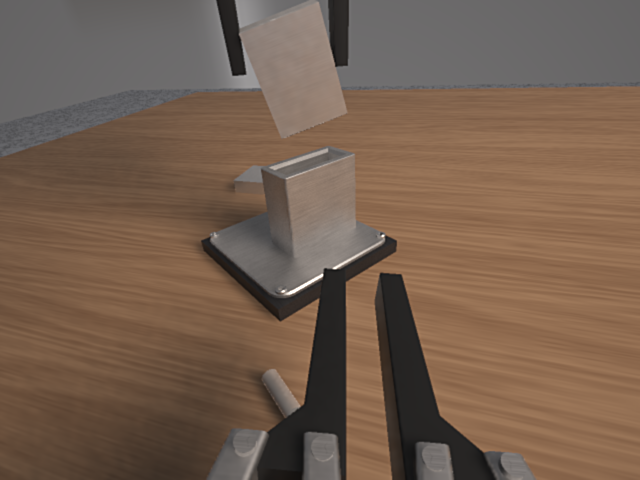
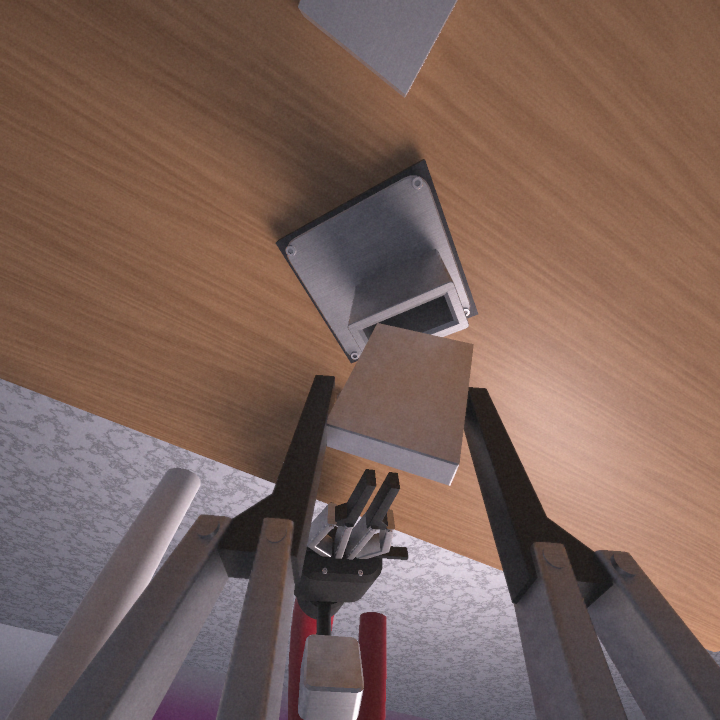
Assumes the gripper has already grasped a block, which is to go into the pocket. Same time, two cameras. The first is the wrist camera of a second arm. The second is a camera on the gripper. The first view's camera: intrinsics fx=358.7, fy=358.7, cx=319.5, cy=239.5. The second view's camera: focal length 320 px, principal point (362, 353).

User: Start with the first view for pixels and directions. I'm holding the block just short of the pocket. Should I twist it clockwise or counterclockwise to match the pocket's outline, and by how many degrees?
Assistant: Counterclockwise, 30 degrees.

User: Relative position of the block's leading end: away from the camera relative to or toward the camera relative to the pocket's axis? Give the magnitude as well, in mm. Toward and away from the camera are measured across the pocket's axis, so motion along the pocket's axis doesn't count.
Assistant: away, 4.4 mm

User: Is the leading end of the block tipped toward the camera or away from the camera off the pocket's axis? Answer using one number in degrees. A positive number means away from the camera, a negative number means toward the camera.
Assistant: 10

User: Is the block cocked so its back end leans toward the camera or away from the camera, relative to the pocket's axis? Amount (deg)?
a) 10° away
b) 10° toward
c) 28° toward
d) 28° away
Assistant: b

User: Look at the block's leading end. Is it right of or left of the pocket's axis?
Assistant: right

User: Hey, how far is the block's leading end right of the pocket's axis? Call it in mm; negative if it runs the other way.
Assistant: 4.3

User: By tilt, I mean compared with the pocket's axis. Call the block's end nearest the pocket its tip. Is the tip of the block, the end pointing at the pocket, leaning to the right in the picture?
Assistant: Yes

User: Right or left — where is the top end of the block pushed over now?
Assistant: It is pushed over to the left.
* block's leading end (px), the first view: (312, 122)
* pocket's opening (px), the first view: (308, 160)
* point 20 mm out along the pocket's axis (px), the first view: (306, 129)
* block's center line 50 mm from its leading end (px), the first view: (284, 38)
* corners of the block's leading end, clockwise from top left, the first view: (280, 131), (342, 107), (346, 113), (282, 138)
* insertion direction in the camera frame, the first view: [0.06, 0.85, 0.53]
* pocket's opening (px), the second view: (407, 326)
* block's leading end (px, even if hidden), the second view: (421, 343)
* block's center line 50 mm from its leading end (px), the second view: (395, 428)
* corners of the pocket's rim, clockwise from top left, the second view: (362, 331), (444, 296), (454, 322), (374, 353)
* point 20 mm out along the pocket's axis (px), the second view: (409, 346)
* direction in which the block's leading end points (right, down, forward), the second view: [0.32, -0.61, 0.72]
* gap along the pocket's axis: 22.8 mm
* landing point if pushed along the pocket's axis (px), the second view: (417, 321)
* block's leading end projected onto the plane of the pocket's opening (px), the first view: (315, 157)

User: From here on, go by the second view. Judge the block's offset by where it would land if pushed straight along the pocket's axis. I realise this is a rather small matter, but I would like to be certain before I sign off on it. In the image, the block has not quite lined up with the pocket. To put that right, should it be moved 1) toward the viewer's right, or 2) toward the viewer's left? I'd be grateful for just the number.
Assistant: 2

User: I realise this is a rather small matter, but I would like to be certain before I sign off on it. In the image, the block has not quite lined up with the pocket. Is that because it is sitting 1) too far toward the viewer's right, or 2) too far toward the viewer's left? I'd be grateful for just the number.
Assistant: 1

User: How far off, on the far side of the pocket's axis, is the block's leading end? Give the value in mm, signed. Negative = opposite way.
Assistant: -2.3

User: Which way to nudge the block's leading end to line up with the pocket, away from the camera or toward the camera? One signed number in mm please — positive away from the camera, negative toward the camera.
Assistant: 2.3
